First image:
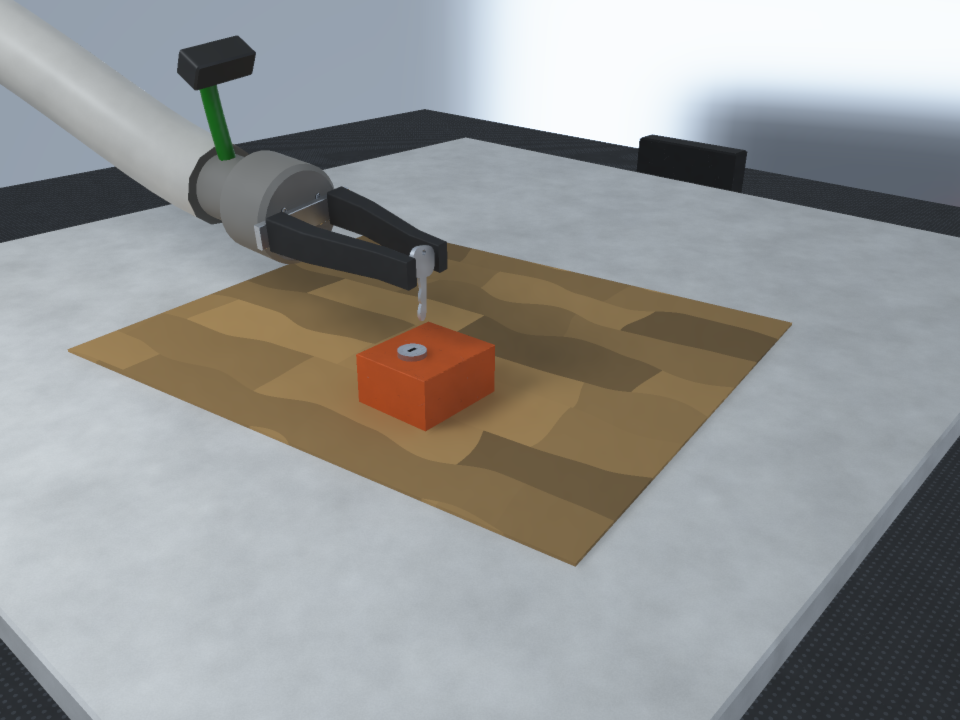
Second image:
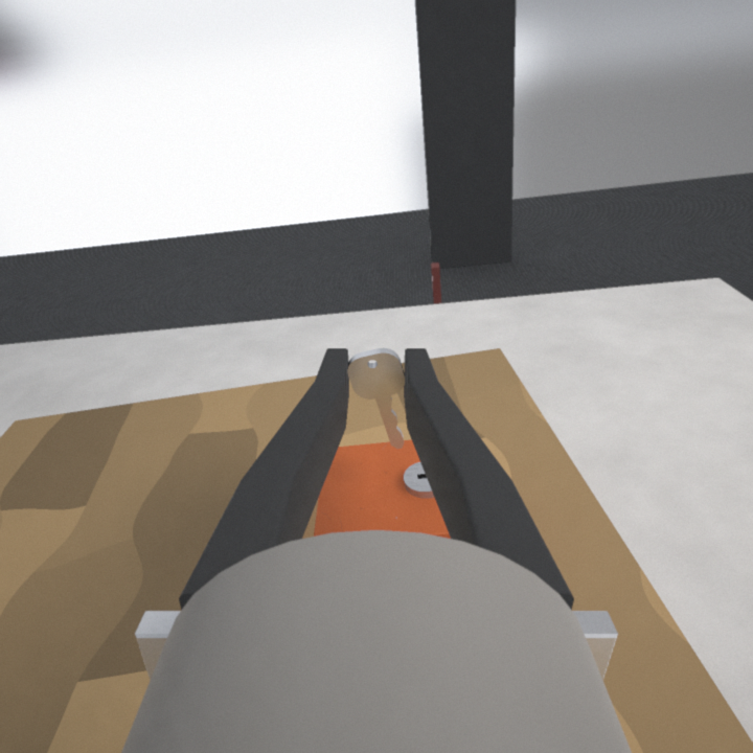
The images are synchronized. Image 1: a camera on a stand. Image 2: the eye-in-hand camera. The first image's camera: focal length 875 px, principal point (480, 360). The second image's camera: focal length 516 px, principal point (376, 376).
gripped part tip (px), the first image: (421, 320)
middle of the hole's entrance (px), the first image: (412, 349)
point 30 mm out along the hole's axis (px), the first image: (410, 311)
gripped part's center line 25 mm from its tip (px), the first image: (421, 286)
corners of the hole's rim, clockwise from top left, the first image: (406, 351), (414, 347), (417, 348), (409, 352)
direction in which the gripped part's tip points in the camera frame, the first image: [-0.03, 0.96, 0.29]
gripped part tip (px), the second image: (399, 446)
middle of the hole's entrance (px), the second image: (425, 476)
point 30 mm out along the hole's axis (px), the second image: (420, 425)
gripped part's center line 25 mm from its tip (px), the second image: (386, 406)
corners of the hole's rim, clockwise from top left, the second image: (417, 474), (433, 472), (434, 477), (417, 479)
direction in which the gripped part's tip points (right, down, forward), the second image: [0.25, 0.78, 0.58]
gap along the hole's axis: 19.3 mm
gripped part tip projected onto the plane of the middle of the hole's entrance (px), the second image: (403, 477)
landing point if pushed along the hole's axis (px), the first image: (422, 345)
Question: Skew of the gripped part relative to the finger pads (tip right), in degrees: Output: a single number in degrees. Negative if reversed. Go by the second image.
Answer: 15
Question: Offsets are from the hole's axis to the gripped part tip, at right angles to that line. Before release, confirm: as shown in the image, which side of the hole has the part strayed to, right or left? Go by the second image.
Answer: Left
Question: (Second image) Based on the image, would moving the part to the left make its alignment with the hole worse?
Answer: Yes
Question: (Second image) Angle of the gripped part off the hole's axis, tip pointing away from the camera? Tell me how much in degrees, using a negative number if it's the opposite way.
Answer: 5
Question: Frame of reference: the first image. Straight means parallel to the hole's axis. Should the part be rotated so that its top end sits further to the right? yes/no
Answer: no
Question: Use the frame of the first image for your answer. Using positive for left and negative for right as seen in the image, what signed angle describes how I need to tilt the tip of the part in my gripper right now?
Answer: -2°
